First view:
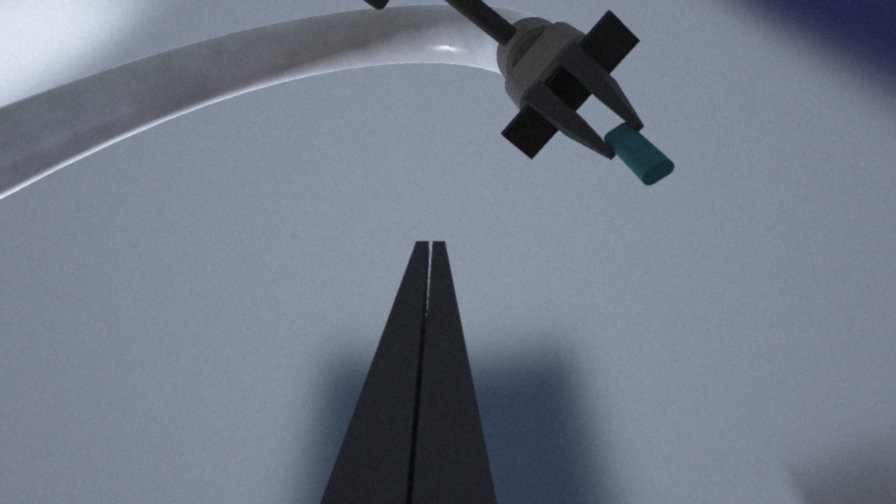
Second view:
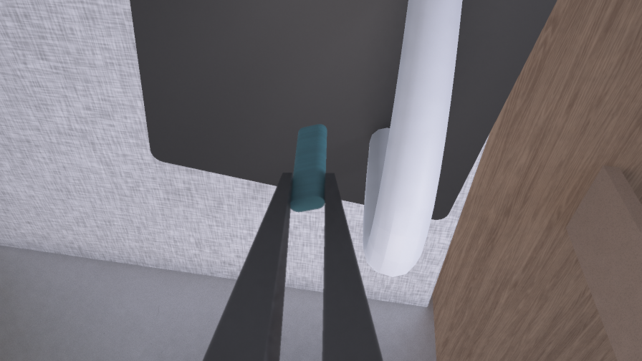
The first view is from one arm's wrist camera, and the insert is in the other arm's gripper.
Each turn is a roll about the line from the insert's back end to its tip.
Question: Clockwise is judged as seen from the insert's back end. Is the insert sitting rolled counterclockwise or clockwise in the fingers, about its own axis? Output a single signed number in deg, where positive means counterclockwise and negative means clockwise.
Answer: 15
